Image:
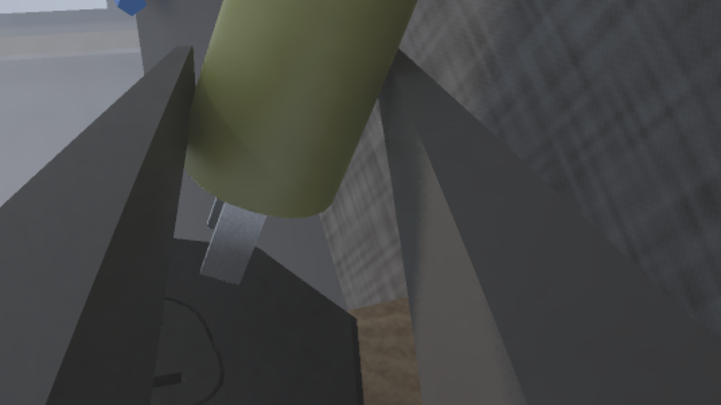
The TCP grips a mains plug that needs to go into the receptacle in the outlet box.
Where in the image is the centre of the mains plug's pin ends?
(222, 253)
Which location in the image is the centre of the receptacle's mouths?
(151, 351)
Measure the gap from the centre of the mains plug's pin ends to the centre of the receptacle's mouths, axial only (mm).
10.9 mm
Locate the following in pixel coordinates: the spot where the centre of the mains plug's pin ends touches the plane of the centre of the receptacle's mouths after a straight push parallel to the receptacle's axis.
(218, 302)
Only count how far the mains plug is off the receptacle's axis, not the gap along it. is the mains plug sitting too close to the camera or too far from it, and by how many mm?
too far from the camera, 12.4 mm
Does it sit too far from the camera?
Yes.
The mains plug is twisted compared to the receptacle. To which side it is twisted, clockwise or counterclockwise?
Clockwise
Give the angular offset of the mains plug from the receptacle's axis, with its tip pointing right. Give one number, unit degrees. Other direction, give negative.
-13
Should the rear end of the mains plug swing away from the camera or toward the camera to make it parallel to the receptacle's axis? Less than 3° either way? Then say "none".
none
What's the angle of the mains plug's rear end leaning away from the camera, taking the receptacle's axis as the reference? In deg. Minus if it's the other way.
1
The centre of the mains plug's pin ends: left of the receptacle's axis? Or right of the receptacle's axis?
Right
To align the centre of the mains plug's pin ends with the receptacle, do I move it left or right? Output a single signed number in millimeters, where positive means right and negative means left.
-10.7
